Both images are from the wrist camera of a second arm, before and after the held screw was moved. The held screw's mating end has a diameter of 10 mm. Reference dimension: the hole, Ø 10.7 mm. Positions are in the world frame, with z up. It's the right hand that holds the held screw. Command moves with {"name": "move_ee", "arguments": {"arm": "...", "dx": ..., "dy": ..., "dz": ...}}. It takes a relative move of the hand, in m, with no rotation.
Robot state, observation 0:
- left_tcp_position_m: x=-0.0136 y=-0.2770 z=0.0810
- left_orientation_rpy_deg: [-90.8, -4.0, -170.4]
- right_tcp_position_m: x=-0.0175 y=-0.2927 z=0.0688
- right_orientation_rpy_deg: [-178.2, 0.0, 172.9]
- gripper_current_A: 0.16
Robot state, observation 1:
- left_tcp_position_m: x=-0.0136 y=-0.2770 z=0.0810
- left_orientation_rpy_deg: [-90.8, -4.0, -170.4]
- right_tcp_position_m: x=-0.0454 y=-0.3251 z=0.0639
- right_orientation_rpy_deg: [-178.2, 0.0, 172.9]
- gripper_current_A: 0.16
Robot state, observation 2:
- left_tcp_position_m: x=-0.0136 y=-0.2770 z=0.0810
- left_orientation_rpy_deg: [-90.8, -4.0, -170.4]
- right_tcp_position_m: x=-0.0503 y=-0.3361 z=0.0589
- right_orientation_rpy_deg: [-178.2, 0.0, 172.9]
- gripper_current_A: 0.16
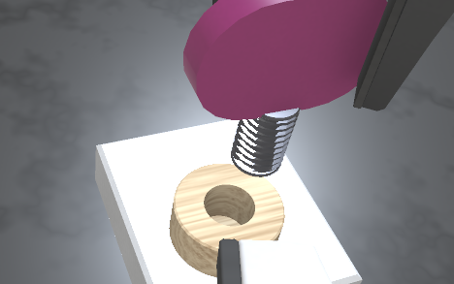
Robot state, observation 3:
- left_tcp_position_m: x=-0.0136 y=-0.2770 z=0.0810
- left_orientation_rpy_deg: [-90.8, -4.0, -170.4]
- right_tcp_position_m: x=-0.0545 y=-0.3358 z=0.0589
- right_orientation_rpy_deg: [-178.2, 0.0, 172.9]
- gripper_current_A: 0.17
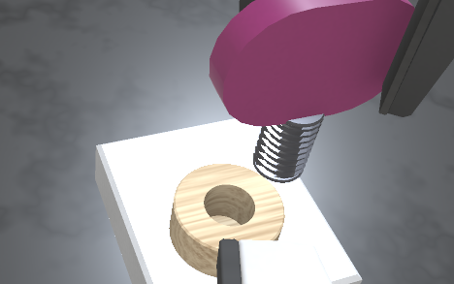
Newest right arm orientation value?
[-178.2, 0.0, 172.9]
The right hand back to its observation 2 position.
{"name": "move_ee", "arguments": {"arm": "right", "dx": 0.0042, "dy": -0.0003, "dz": 0.0000}}
